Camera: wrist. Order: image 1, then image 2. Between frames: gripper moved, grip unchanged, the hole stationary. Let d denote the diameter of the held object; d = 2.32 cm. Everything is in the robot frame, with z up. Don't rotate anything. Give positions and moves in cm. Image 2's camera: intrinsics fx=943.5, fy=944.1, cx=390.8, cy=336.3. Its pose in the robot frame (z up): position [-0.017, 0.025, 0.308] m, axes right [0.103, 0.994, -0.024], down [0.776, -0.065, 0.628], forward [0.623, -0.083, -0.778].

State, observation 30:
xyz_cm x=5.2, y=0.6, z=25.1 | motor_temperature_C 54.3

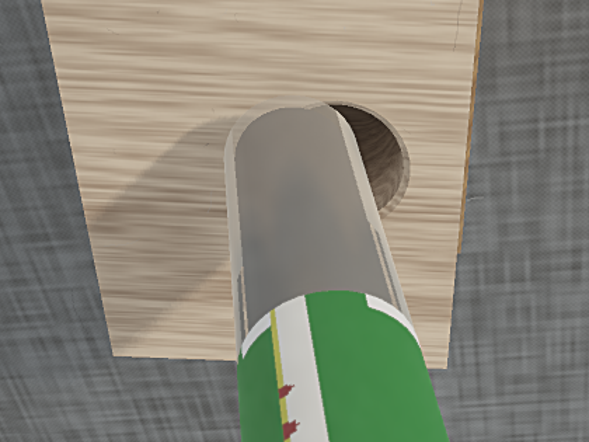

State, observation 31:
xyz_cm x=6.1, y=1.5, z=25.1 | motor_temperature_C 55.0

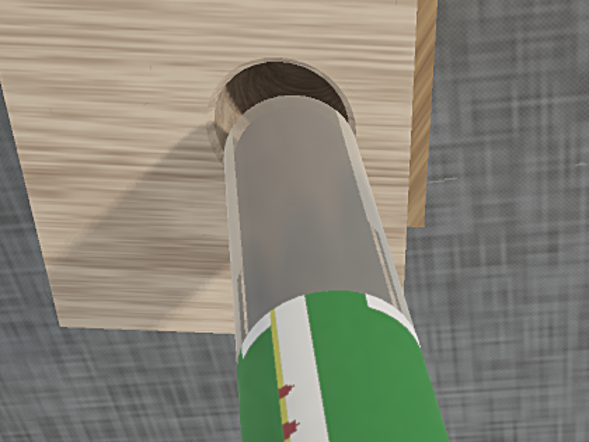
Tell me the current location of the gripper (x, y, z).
x=6.1, y=1.5, z=25.1
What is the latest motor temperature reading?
55.0 C
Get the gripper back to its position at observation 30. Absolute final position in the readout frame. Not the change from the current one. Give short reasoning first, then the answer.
Now at x=6.1, y=1.5, z=25.1
Move by x=-0.9, y=-0.9, z=0.0
x: 6.1 - 0.9 = 5.2
y: 1.5 - 0.9 = 0.6
z: 25.1 + 0.0 = 25.1
=> x=5.2, y=0.6, z=25.1
